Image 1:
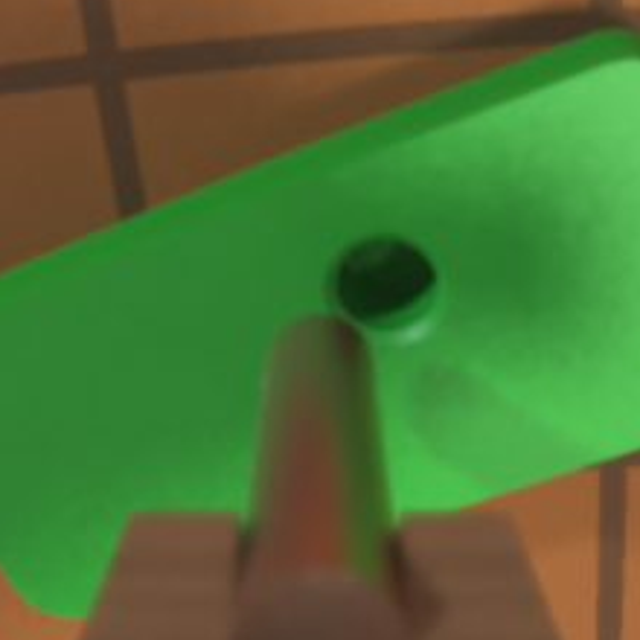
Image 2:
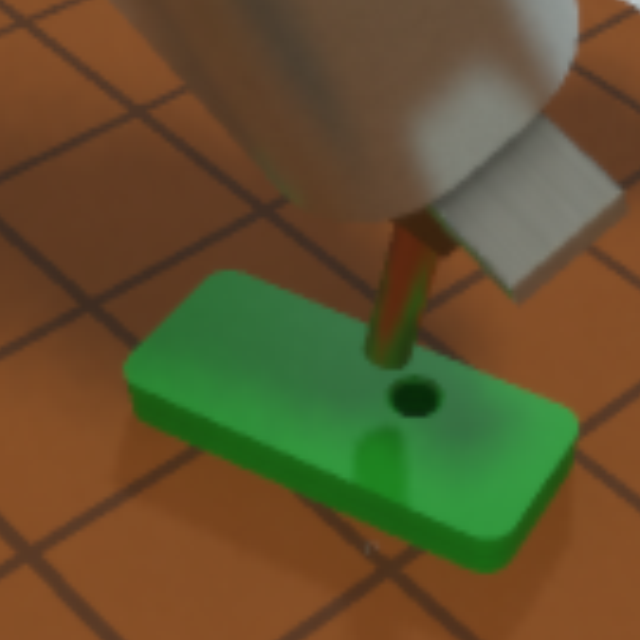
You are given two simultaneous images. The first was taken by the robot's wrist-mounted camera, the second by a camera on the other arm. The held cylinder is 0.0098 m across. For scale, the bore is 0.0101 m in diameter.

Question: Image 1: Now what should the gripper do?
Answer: Swing the held cylinder's back end 4° left and 12° farther from the camera, pivoting on its leading end. Shift the held cylinder 5.1 mm right and 3.7 mm closer to the camera. Then push it straight in.
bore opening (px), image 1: (386, 291)
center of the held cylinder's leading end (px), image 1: (320, 365)
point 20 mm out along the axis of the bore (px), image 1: (374, 400)
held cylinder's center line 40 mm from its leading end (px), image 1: (320, 575)
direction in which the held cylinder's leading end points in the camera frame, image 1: [0.00, -0.28, 0.96]
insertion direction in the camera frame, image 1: [0.10, -0.47, 0.88]
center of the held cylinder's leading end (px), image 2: (386, 353)
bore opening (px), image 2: (415, 396)
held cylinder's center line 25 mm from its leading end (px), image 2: (414, 253)
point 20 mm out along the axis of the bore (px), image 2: (415, 323)
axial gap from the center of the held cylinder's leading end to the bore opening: 9.5 mm
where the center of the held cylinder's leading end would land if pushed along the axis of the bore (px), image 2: (387, 386)
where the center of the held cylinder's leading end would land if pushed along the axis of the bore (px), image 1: (329, 316)
